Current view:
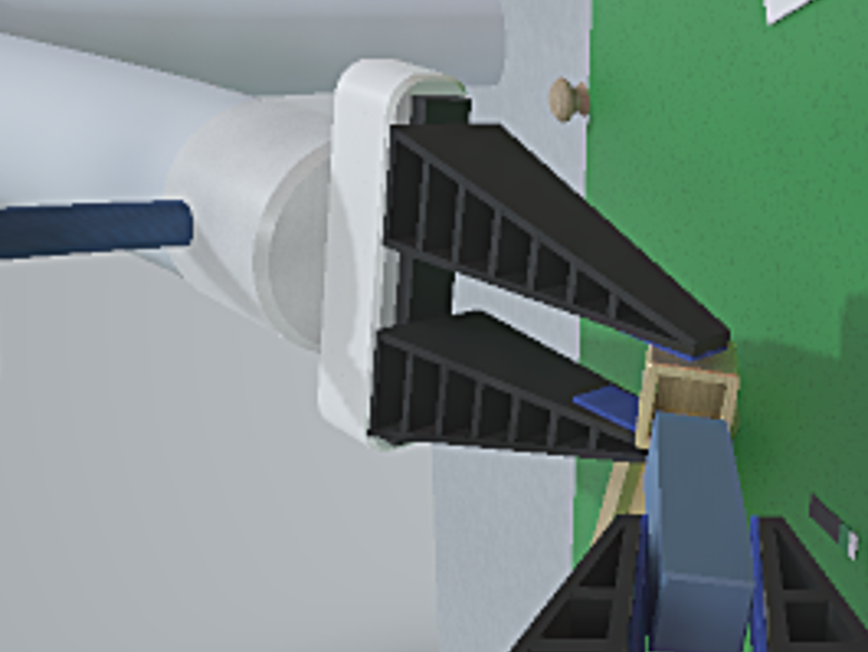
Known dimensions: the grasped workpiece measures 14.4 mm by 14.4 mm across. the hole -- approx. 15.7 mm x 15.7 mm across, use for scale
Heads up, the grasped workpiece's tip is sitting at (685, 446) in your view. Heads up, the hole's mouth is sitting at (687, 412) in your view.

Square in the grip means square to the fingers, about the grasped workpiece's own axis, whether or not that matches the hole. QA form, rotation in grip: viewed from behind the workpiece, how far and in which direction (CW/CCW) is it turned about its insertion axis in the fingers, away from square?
10° CW
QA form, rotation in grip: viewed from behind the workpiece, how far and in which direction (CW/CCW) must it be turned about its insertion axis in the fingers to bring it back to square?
10° CCW
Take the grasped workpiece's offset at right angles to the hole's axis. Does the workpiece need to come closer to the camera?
No.
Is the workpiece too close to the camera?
Yes.
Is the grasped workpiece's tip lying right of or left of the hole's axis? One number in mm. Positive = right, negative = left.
0
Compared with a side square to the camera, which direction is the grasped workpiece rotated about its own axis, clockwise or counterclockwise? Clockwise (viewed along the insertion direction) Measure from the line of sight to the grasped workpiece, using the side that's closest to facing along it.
clockwise
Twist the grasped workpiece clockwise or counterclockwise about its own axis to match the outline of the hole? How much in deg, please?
1 degree counterclockwise
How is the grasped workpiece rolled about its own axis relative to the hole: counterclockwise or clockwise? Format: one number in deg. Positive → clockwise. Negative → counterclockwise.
1
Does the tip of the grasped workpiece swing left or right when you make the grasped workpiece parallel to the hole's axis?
right
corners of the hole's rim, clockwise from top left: (658, 376), (727, 386), (715, 448), (648, 438)
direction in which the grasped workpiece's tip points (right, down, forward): [-0.06, -0.35, 0.94]
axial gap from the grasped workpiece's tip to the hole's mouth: 30 mm
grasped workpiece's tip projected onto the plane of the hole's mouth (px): (685, 390)
